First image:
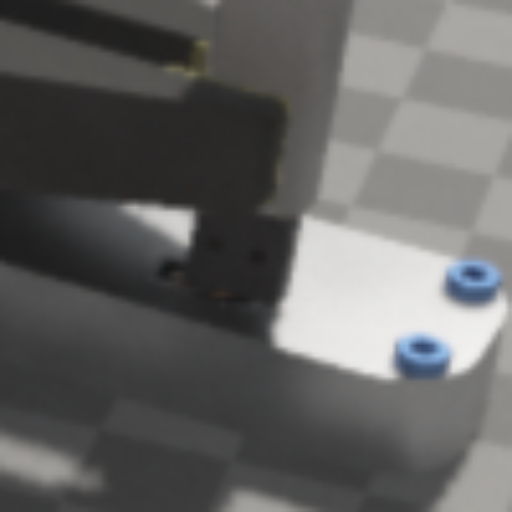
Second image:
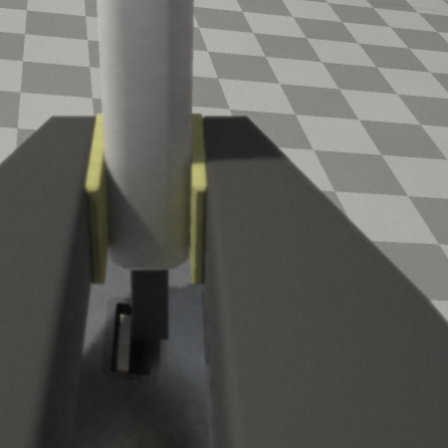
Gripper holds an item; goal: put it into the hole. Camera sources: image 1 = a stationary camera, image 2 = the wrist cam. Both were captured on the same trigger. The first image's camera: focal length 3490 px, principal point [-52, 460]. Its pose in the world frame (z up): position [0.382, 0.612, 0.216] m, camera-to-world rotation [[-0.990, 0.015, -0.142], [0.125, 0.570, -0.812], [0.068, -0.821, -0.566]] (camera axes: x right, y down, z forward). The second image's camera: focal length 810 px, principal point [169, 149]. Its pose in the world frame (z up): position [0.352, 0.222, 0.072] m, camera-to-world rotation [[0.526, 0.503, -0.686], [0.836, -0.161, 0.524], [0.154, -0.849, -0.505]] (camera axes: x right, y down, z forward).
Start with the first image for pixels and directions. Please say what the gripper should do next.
Swing the item's tail end 2.1 degrees to the left and 8.6 degrees nearer to the camera, pivoting on its bottom. Shift the item 3 mm to the left and 3 mm further from the camera. Then guide it straight in.
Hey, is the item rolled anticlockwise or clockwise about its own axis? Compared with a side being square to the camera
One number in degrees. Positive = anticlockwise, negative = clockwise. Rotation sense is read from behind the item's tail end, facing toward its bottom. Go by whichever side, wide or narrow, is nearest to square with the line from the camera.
-16.0
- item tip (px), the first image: [235, 289]
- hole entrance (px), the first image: [207, 281]
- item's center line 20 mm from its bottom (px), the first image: [263, 130]
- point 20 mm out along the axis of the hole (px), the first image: [226, 134]
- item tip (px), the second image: [151, 308]
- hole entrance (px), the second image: [132, 337]
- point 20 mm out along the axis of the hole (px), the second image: [155, 207]
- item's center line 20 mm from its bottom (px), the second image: [149, 178]
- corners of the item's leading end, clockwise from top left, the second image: [135, 277], [168, 277], [168, 341], [132, 341]
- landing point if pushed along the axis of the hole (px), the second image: [149, 316]
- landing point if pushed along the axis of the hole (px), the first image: [233, 299]
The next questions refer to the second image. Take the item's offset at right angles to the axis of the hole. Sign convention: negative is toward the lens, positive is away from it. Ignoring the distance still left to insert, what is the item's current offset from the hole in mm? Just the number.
4
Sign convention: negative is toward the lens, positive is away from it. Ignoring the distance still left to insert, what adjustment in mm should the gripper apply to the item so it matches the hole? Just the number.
-4
